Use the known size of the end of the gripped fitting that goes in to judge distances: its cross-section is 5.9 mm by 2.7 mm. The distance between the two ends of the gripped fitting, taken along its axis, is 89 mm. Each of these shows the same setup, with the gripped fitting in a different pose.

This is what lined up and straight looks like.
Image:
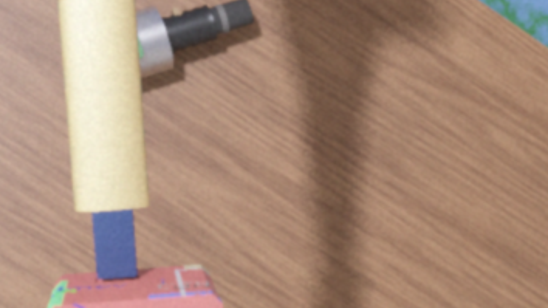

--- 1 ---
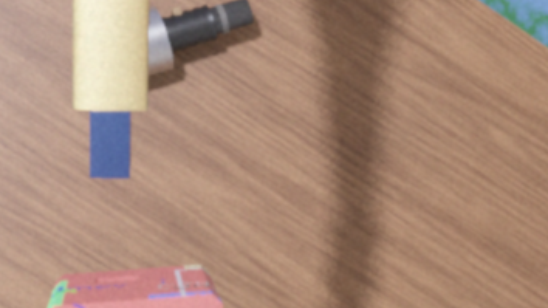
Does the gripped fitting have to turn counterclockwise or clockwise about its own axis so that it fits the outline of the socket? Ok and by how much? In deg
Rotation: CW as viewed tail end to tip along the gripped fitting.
0 degrees

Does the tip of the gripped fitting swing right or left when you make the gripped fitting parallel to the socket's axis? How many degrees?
5 degrees right

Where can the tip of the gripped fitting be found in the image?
[110, 177]

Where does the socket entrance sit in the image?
[117, 279]

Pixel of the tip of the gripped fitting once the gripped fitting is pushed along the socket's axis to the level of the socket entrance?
[117, 274]

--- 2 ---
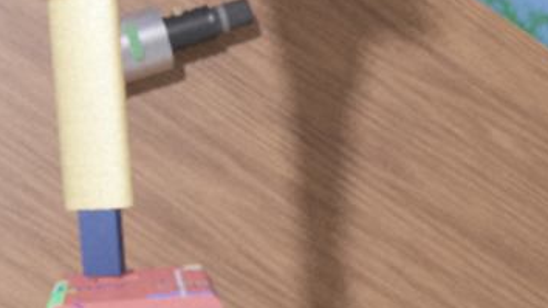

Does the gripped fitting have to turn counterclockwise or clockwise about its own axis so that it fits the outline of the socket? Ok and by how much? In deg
21 degrees counterclockwise

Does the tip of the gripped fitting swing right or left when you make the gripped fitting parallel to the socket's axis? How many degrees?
0 degrees

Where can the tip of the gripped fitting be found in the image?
[104, 274]

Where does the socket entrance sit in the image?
[117, 279]

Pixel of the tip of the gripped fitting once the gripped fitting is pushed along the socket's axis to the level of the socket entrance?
[105, 277]

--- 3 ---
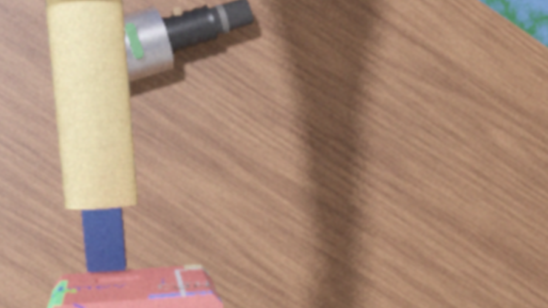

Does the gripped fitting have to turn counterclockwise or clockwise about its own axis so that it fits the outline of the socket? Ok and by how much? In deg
4 degrees counterclockwise

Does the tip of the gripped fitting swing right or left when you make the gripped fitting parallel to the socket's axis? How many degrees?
0 degrees

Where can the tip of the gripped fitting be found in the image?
[107, 268]

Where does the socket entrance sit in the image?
[117, 279]

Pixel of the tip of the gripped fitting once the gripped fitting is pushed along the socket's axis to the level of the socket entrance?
[107, 272]

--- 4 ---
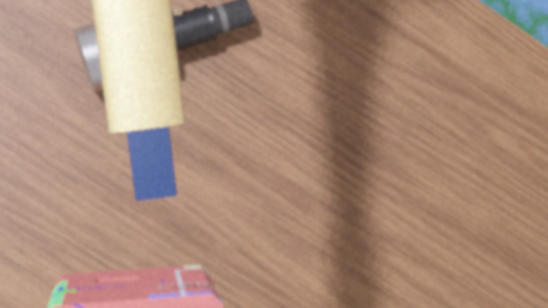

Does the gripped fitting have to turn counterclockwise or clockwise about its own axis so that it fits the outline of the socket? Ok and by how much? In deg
1 degree clockwise

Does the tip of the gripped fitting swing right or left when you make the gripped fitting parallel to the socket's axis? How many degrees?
3 degrees left

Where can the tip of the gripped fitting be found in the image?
[156, 197]

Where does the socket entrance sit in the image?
[117, 279]

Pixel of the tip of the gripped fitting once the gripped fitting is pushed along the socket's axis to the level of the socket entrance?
[161, 279]

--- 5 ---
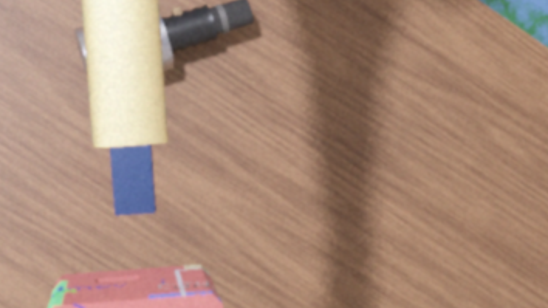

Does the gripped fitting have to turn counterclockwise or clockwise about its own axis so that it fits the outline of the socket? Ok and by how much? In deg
3 degrees counterclockwise

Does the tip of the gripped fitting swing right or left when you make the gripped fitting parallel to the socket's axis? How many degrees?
0 degrees

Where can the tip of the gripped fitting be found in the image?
[135, 213]

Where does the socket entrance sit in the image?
[117, 279]

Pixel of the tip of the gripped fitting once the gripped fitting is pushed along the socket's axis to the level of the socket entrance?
[140, 277]

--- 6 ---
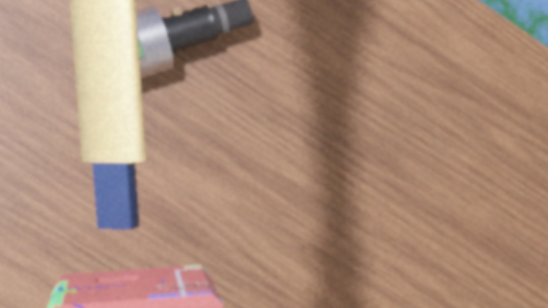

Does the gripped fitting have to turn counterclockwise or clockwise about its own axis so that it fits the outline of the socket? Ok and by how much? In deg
31 degrees counterclockwise

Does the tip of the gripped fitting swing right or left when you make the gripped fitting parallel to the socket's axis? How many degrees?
0 degrees

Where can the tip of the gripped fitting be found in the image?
[118, 227]

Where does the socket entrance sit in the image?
[117, 279]

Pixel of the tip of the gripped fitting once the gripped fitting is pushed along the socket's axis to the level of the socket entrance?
[122, 274]
